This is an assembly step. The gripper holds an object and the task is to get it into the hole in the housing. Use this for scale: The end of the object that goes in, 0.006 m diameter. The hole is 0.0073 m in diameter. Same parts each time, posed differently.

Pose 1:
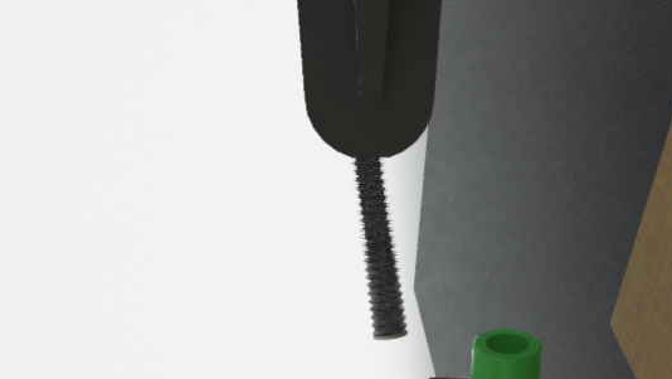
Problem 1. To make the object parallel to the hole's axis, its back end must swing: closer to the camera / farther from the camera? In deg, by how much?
16° closer
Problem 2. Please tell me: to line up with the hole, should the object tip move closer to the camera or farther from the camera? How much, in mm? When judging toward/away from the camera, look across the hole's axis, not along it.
0.5 mm farther
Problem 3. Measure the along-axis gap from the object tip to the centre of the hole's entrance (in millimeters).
1.0

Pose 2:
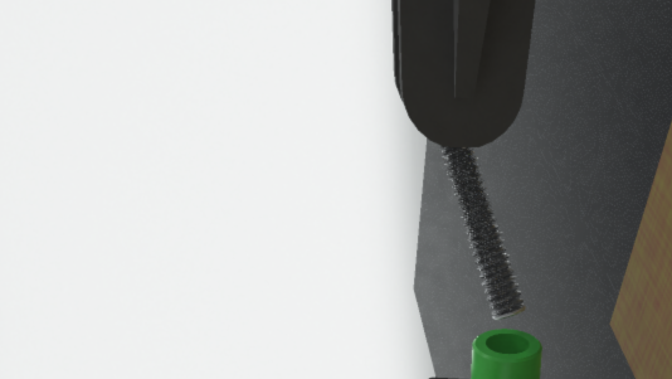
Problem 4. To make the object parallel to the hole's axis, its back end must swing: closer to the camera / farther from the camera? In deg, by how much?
15° closer
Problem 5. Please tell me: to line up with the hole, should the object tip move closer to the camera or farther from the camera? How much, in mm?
3.5 mm closer
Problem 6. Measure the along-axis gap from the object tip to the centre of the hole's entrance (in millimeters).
3.7

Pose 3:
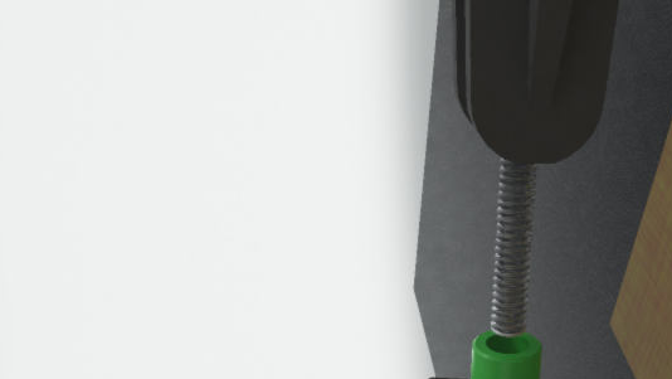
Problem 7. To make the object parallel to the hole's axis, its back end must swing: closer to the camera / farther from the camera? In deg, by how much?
0°
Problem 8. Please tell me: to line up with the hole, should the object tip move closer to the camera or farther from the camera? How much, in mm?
0.0 mm
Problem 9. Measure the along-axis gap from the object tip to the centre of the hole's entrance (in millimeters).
2.5

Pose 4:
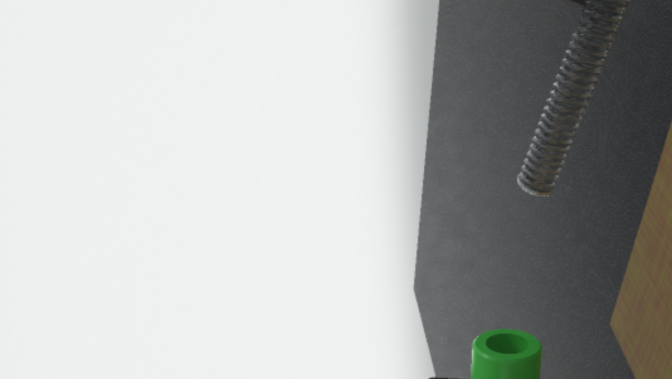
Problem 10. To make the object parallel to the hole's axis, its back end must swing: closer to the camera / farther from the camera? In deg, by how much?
12° farther
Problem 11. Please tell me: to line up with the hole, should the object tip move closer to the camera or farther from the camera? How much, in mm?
0.9 mm closer
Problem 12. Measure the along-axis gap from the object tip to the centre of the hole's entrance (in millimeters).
26.9

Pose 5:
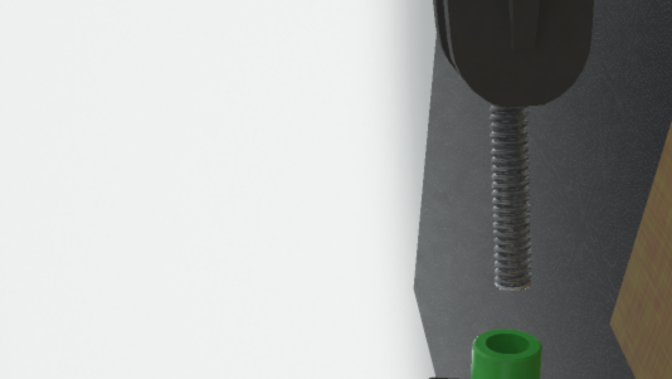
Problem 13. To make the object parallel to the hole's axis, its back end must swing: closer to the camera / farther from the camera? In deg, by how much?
2° farther
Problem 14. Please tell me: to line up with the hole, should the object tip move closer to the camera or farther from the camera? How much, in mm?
1.3 mm farther
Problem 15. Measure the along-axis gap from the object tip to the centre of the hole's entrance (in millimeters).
11.2

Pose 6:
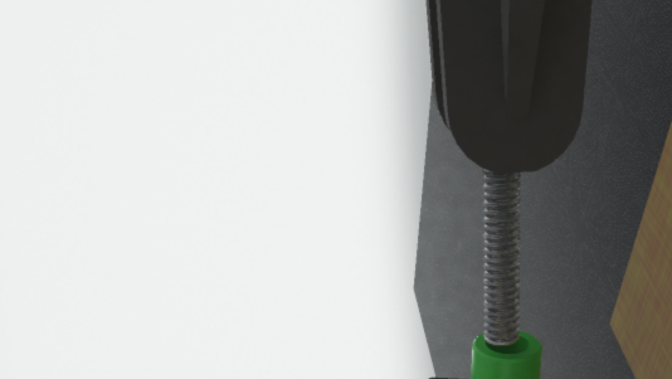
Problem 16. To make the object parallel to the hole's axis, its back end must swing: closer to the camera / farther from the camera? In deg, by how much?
0°
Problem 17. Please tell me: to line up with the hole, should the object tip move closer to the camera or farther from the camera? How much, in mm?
0.7 mm farther
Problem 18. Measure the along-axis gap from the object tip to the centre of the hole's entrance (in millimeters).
1.3

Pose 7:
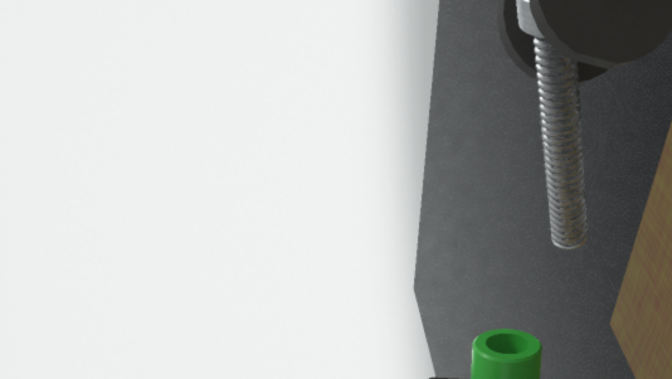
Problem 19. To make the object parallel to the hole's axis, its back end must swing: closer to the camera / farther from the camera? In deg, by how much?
22° farther
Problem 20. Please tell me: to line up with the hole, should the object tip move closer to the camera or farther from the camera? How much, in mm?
4.8 mm closer
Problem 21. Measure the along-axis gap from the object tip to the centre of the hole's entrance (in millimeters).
17.4

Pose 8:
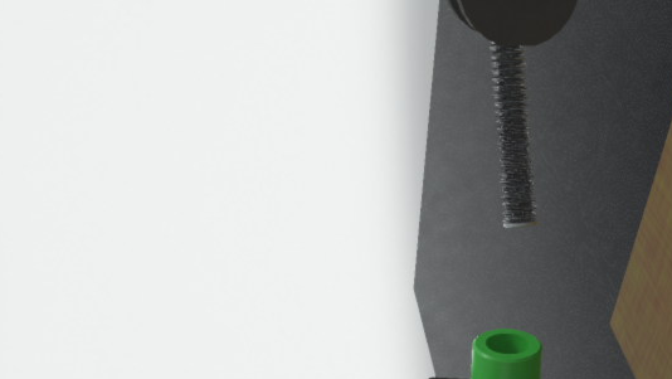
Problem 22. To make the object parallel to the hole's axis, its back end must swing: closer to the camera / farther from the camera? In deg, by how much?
14° closer
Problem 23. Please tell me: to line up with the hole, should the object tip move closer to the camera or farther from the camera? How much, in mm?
8.0 mm closer
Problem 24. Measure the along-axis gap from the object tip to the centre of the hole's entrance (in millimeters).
17.9
